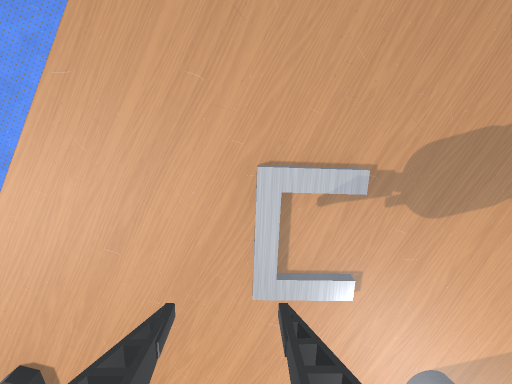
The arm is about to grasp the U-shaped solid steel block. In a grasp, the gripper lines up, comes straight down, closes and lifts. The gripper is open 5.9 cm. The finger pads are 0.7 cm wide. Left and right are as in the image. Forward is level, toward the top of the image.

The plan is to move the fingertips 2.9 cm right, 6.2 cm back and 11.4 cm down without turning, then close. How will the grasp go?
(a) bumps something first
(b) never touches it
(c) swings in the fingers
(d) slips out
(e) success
a

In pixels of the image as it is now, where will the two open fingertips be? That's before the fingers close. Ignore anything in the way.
(236, 289) and (291, 289)

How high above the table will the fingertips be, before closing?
0.8 cm
